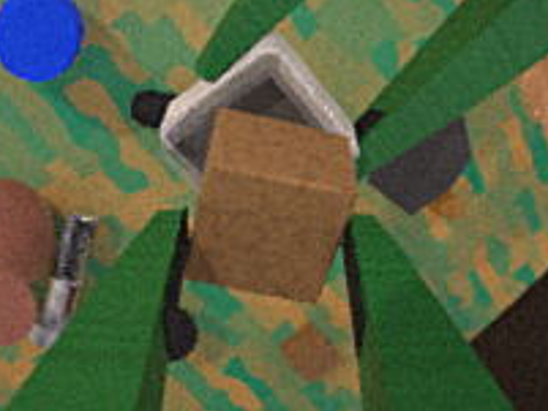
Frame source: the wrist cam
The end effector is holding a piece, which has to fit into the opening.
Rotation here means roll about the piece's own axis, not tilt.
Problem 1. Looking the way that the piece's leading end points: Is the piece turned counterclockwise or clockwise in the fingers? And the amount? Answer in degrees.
12° clockwise
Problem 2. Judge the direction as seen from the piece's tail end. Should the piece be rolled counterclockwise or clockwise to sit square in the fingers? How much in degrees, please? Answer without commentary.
12° counterclockwise
